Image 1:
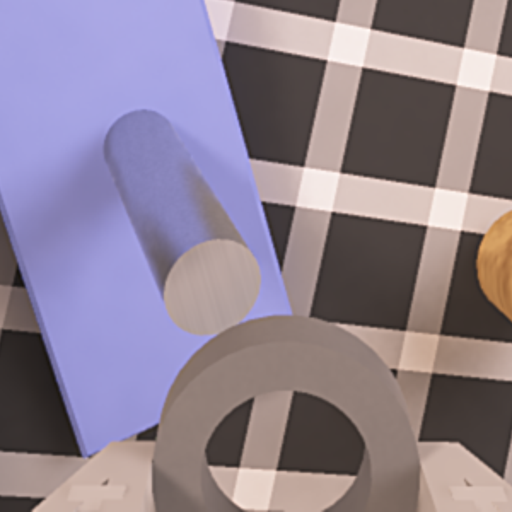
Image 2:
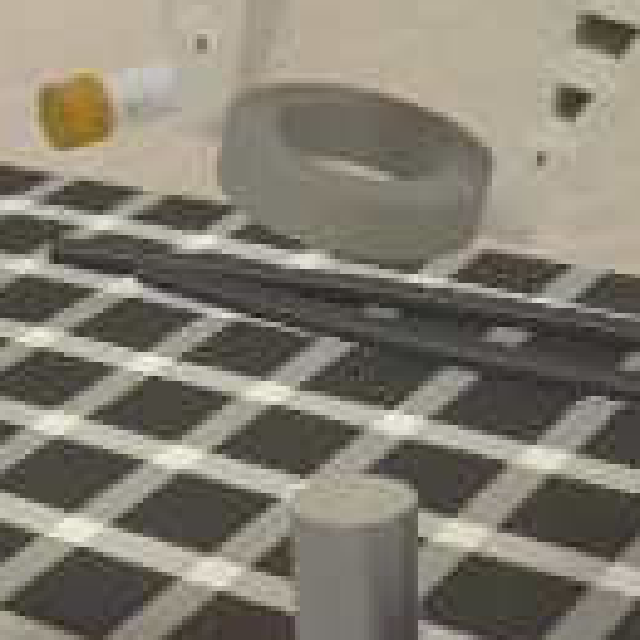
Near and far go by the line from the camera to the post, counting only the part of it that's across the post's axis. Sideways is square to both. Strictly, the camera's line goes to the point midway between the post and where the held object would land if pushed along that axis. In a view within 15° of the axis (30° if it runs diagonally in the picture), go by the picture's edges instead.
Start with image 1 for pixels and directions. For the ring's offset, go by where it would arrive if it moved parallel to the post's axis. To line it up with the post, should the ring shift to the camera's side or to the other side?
the other side
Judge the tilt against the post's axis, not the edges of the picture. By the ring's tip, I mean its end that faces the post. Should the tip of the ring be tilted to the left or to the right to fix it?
The tip should be tilted to the left.
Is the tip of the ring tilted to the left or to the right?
The tip is tilted to the right.
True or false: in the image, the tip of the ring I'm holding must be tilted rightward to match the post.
False
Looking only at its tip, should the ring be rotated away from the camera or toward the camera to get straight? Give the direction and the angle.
Toward the camera, 13°
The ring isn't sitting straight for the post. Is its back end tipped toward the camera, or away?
Toward
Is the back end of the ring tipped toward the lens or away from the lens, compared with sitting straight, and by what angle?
Toward the lens, 13°
